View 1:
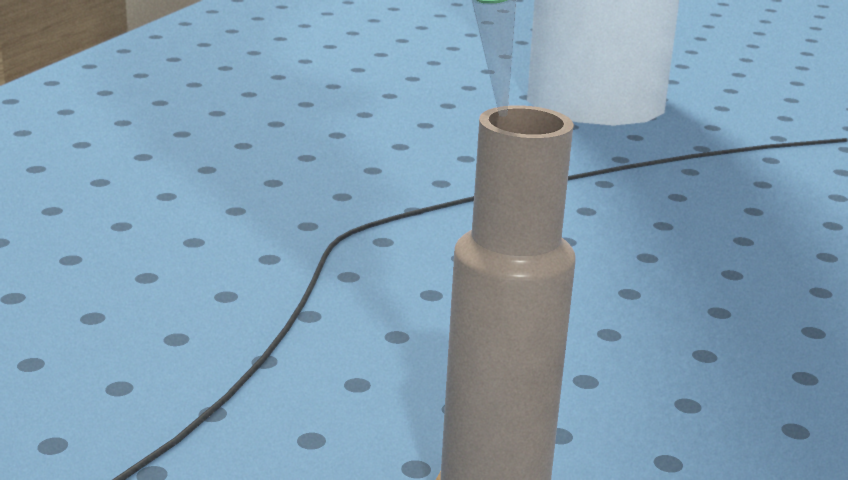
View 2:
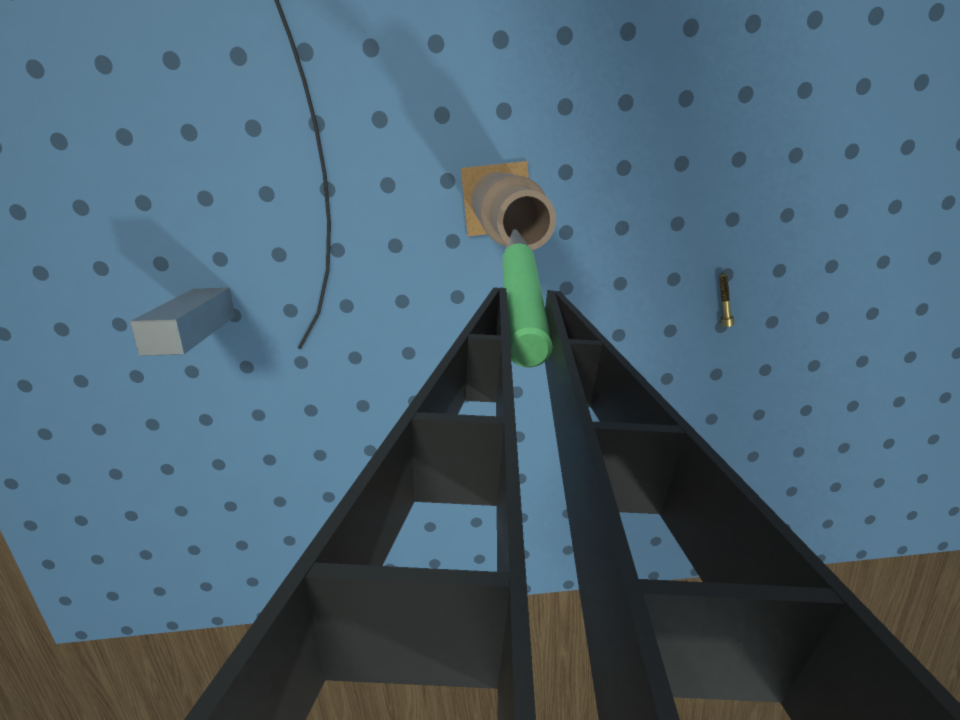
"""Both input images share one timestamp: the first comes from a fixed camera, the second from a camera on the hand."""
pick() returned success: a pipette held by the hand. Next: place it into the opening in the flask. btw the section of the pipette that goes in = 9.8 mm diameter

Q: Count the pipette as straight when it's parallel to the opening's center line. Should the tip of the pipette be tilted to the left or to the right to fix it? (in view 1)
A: The tip should be tilted to the left.
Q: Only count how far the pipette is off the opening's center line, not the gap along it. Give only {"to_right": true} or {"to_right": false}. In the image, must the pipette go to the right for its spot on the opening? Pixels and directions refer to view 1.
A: {"to_right": true}
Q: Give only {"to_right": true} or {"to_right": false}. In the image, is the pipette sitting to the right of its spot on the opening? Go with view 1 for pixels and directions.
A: {"to_right": false}
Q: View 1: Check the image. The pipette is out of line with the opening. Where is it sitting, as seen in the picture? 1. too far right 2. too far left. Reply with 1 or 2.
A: 2
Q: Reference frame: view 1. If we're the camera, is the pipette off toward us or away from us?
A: toward us
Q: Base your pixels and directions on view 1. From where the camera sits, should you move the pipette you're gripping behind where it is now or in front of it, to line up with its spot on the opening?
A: Behind
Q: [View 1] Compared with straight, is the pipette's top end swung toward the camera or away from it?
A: The top end is swung toward the camera.
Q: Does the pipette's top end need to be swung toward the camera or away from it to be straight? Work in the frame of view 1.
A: The top end needs to be swung away from the camera.
